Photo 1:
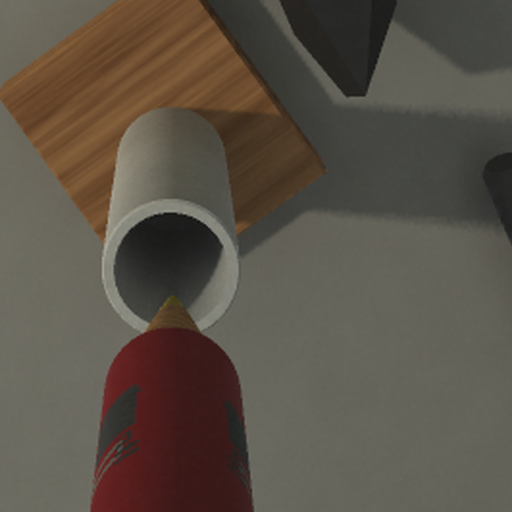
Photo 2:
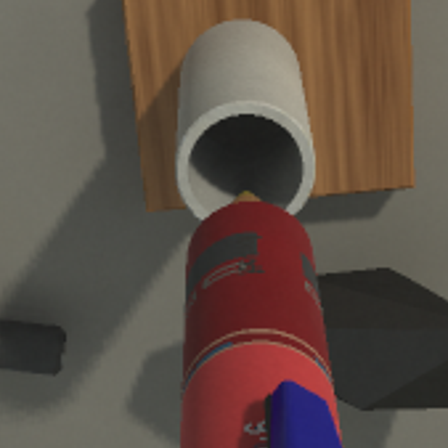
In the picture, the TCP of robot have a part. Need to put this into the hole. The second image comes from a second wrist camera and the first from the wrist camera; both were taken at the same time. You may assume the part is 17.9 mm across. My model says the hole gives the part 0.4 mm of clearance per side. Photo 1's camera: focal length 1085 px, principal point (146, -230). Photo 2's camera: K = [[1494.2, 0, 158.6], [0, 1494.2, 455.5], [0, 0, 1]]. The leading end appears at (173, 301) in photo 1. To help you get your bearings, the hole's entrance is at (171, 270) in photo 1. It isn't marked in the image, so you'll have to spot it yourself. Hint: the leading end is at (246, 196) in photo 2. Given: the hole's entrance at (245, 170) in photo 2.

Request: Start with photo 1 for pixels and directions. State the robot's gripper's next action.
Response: It's lined up and straight, so push it straight in.

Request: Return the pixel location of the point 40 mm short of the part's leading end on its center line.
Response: (172, 467)

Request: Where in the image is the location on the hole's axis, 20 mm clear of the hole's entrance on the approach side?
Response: (170, 333)

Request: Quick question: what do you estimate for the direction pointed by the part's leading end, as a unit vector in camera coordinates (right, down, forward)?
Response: [0.03, 0.00, 1.00]

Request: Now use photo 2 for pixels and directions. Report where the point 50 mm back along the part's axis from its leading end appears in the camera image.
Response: (254, 337)

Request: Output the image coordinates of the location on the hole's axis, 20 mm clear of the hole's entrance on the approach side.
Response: (247, 216)

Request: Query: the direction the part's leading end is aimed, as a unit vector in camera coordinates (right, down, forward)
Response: [0.03, -0.51, 0.86]

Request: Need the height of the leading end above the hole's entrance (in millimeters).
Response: 11 mm

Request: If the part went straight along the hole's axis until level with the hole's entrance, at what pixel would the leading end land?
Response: (244, 172)

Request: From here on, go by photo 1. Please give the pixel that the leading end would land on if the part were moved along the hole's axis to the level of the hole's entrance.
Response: (173, 269)
